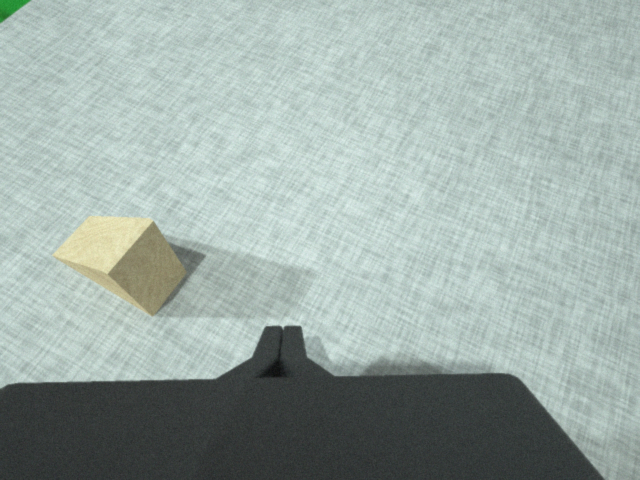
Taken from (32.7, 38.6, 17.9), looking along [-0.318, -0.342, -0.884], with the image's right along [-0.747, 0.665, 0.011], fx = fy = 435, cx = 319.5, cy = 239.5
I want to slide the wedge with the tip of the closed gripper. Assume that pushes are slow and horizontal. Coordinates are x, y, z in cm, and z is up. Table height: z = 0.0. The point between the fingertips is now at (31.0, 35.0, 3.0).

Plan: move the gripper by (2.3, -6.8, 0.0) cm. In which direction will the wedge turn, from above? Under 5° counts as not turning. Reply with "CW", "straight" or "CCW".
straight

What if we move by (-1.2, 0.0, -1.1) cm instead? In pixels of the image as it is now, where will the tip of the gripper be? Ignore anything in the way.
(310, 331)

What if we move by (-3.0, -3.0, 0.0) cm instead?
(295, 236)
